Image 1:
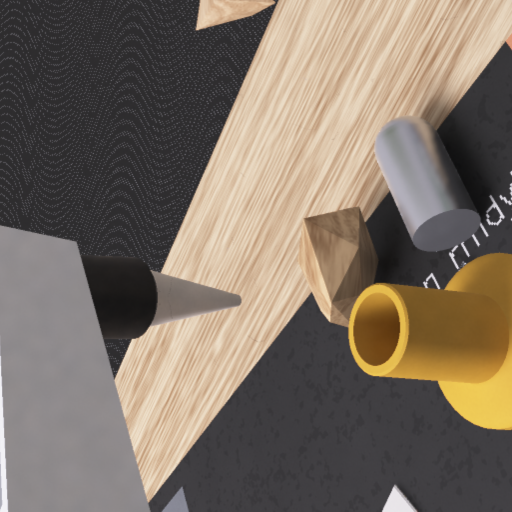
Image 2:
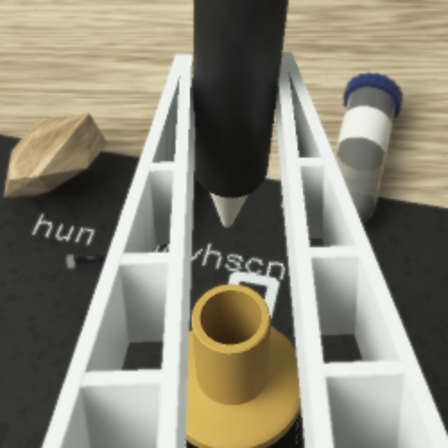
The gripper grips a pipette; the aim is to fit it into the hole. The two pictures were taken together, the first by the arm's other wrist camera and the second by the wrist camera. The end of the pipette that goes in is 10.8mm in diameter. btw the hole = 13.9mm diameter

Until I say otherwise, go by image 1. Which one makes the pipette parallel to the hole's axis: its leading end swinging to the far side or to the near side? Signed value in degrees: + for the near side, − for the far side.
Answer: +10.1
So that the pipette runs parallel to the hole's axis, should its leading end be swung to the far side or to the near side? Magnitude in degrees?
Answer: Near side, 10.1°
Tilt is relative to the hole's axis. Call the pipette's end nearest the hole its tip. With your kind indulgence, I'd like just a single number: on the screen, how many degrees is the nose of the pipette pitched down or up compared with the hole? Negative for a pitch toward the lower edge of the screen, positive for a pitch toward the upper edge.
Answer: +3.5°
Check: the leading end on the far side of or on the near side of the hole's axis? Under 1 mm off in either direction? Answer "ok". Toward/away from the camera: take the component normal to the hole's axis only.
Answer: Far side
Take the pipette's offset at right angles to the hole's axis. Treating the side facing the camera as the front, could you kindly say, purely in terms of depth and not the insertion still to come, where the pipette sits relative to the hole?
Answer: Behind it
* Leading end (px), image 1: [237, 300]
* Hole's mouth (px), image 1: [375, 329]
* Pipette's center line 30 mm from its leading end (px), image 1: [99, 297]
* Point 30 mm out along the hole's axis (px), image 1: [236, 315]
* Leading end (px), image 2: [227, 222]
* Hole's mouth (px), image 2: [230, 316]
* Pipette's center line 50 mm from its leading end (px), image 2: [236, 83]
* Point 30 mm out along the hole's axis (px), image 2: [227, 235]
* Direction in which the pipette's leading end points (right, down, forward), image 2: [-0.05, 0.61, 0.79]
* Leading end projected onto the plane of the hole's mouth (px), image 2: [230, 297]
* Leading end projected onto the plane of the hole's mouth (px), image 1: [363, 313]
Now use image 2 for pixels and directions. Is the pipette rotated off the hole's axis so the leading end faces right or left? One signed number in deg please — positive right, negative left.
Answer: -2.7
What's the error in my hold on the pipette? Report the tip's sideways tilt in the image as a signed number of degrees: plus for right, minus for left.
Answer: -2.7°
